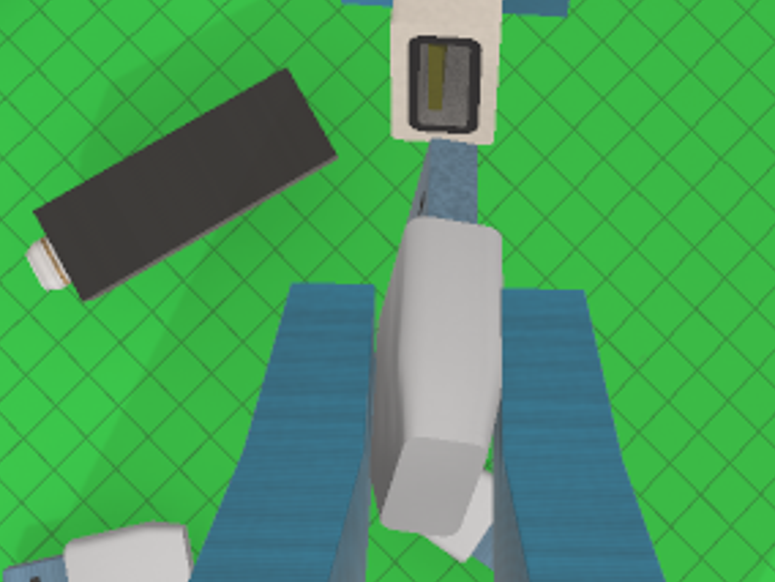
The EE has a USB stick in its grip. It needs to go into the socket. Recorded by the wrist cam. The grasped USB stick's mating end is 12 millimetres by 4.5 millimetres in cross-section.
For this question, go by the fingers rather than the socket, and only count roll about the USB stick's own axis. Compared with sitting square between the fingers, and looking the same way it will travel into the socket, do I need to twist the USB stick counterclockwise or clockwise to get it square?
counterclockwise
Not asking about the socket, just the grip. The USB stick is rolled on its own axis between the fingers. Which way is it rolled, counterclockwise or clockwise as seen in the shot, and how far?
Clockwise, 10.8°
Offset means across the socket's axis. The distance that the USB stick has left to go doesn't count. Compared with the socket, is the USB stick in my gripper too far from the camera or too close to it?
It's too far from the camera.
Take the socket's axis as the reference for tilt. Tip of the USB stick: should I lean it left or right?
Right.
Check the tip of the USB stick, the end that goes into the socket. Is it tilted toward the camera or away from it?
Away from it
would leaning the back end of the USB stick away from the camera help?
yes
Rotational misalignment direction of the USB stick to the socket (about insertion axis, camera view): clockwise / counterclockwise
clockwise
